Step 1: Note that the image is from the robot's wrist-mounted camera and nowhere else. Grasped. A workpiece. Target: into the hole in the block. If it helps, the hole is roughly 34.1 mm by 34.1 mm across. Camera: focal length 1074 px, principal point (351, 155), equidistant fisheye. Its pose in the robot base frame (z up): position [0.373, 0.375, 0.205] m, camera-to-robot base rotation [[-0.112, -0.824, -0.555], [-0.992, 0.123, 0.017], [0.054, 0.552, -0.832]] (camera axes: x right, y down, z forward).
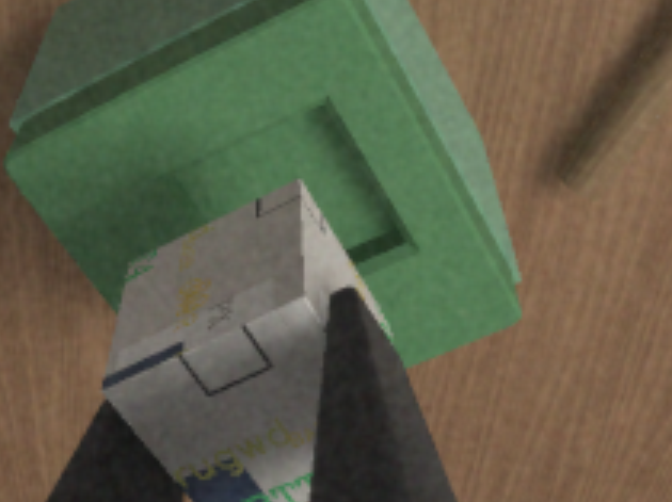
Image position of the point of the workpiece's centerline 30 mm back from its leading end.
(260, 407)

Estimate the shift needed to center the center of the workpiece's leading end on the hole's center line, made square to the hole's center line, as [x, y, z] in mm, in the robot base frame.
[-5.4, -2.3, 0.4]

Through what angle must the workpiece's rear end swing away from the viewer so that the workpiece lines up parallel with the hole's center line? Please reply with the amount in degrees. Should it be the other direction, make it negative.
+5.8

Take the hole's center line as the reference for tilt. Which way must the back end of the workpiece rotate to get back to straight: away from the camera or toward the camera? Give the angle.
Away from the camera, 5.8°

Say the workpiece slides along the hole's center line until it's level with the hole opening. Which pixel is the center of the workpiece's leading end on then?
(269, 195)

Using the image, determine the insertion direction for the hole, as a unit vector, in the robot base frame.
[-0.07, -0.02, -1.00]

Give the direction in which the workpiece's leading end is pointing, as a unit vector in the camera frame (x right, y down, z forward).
[-0.06, -0.41, 0.91]

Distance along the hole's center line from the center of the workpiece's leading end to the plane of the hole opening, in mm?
30.0 mm

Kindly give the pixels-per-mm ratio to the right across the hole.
5.3

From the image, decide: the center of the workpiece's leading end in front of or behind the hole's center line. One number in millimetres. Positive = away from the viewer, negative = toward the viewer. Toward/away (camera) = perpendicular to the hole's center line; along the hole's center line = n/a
-4.8

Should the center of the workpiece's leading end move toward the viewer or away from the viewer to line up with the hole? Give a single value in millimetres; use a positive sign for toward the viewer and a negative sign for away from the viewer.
-4.8

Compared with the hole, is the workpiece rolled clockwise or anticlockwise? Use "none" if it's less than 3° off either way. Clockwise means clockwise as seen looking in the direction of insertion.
none

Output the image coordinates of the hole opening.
(286, 218)

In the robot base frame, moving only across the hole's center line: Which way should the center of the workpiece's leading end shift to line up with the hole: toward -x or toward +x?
-x

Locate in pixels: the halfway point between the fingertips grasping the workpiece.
(254, 366)

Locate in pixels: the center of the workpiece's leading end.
(261, 294)

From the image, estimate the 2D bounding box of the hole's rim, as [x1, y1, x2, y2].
[161, 109, 407, 314]

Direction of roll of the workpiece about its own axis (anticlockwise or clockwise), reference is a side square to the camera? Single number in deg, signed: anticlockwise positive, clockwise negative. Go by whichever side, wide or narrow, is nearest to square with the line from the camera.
+30.8

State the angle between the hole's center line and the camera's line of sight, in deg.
33.4°

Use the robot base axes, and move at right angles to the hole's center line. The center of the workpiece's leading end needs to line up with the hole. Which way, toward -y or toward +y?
-y

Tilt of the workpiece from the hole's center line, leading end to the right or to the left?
left
